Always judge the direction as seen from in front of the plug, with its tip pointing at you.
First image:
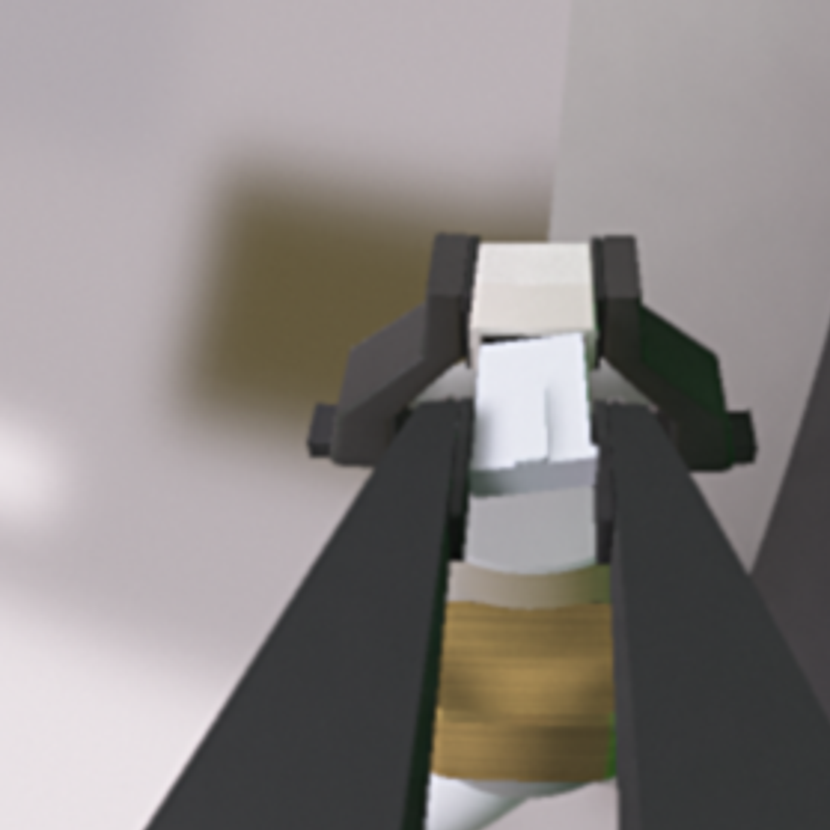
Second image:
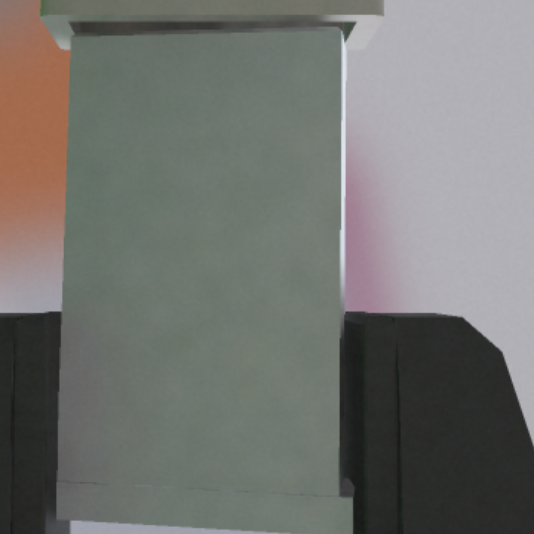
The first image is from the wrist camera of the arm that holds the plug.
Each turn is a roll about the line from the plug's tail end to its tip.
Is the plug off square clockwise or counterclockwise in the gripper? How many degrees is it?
10° clockwise
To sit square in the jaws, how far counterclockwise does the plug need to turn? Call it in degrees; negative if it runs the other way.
10
